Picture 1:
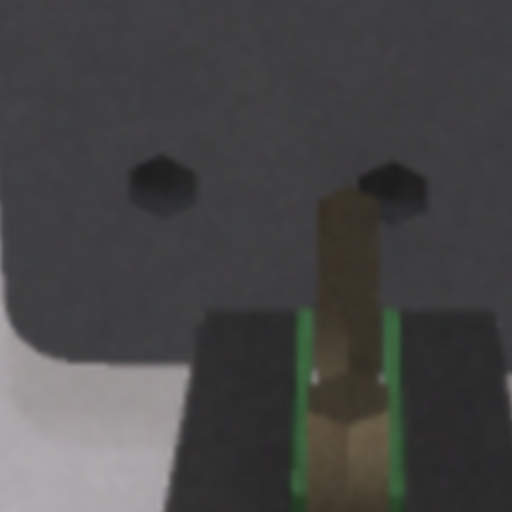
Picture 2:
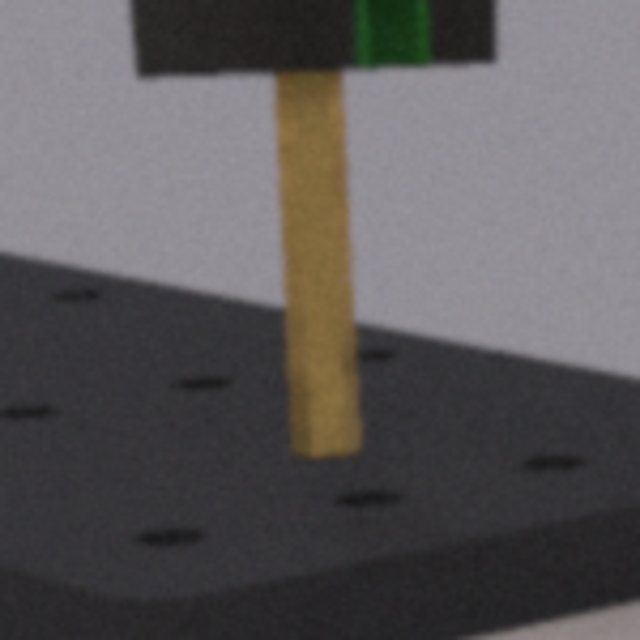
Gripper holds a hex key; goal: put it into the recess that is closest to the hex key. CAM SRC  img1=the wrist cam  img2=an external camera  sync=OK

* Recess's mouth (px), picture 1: (392,193)
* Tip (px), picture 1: (348,213)
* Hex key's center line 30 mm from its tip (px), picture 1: (348,451)
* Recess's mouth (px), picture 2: (369,498)
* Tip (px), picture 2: (327,456)
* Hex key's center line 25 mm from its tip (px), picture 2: (310,113)
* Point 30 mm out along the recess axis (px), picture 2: (351,93)
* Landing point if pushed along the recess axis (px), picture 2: (329,504)
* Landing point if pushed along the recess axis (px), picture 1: (350,185)
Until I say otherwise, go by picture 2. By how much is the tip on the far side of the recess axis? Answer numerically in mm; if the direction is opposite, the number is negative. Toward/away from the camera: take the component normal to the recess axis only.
-1.2
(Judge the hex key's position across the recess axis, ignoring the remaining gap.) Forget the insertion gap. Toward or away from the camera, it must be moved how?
Away from the camera
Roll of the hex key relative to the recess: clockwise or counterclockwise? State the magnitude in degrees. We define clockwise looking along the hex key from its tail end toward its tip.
0°
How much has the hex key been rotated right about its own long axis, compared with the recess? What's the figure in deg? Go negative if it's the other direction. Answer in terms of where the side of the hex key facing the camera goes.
0
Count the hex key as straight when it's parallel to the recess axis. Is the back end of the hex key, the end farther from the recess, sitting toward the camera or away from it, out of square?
Away from it
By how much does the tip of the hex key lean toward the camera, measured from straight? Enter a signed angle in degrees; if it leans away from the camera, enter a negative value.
6°
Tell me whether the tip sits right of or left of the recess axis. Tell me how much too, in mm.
Left, 2.9 mm
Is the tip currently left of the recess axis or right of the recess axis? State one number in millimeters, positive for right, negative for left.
-2.9
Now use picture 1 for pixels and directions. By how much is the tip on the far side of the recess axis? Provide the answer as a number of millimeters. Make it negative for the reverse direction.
-0.4
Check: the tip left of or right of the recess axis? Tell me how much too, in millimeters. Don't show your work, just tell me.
Left, 3.1 mm
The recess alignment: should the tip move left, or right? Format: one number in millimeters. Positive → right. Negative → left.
3.1
